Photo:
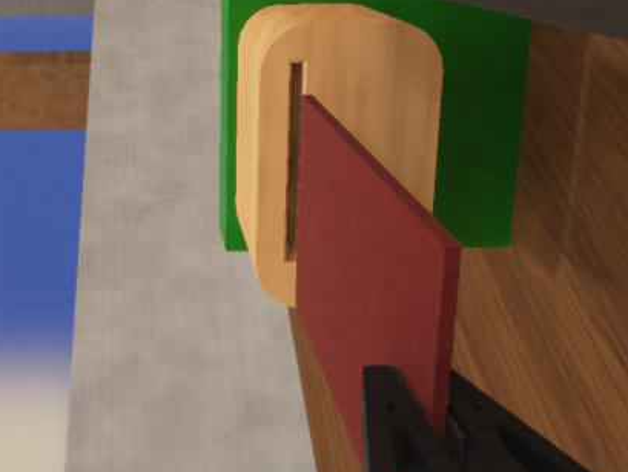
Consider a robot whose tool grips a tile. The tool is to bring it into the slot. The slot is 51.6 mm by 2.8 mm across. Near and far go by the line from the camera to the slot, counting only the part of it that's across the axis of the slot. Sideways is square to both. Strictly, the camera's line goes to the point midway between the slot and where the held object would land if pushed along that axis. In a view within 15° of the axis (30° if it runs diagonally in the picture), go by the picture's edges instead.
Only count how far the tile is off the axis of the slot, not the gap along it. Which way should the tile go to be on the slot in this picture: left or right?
right

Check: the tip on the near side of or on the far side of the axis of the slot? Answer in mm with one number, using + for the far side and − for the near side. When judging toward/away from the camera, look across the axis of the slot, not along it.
3.3

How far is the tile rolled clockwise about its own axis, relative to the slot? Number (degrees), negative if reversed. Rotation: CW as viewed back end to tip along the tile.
0

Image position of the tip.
(303, 202)

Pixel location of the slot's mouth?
(294, 166)

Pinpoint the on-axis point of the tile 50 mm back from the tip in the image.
(360, 300)

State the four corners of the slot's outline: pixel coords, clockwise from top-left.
(292, 63), (303, 63), (297, 262), (286, 262)

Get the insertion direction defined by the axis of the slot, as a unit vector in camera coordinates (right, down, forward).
[0.00, -0.24, 0.97]

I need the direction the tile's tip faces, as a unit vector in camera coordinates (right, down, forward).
[0.00, -0.24, 0.97]

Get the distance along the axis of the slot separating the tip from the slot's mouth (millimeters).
14.4 mm

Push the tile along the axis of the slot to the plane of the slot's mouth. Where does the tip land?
(291, 182)

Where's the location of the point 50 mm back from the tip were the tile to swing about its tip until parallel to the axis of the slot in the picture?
(360, 300)
